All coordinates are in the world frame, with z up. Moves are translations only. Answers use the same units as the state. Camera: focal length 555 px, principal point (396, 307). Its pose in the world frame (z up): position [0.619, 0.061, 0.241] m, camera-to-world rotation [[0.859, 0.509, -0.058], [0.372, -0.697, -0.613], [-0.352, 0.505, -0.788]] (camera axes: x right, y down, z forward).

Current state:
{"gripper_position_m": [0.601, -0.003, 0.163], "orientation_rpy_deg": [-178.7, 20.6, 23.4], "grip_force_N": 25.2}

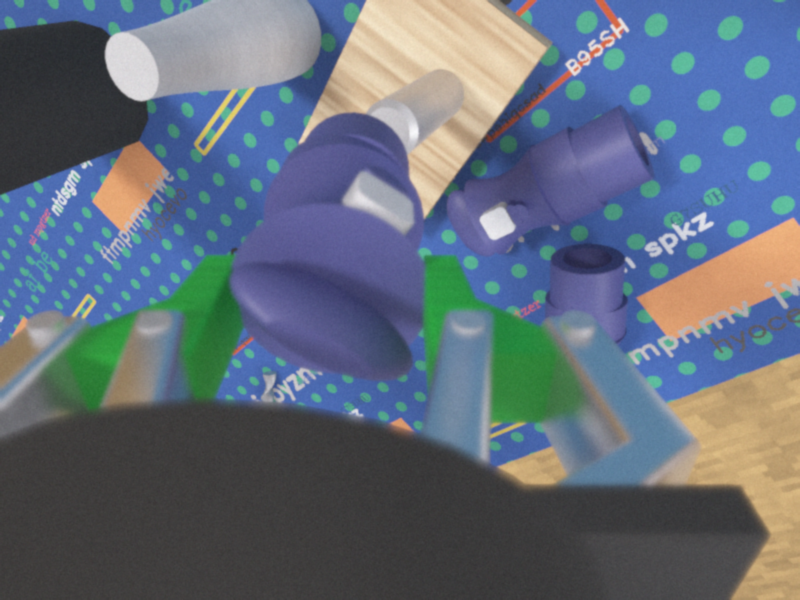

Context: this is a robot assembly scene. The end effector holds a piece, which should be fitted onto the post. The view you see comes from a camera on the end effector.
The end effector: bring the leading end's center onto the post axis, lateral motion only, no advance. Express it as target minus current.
[-0.003, 0.001, 0.000]
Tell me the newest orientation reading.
[-178.7, 20.6, 23.4]
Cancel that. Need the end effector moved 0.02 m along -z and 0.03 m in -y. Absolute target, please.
[0.601, -0.033, 0.143]
